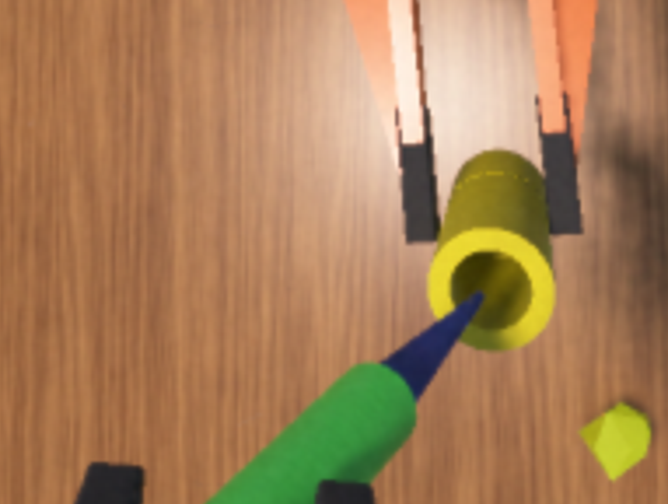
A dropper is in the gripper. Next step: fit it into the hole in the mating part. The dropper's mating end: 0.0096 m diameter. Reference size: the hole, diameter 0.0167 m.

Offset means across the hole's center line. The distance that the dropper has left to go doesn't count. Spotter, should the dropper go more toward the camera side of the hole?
No
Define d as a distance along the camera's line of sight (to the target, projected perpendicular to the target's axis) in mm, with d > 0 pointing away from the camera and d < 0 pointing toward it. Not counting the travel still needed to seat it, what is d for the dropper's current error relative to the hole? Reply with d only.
-2.8
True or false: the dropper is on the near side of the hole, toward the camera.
True
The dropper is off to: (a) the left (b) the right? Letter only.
a
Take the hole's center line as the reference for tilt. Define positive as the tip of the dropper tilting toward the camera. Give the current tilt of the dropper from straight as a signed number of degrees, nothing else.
4.2
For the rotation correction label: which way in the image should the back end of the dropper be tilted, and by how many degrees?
Right, 16.9°
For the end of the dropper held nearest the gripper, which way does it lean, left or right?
left
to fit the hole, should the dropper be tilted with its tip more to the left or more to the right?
left
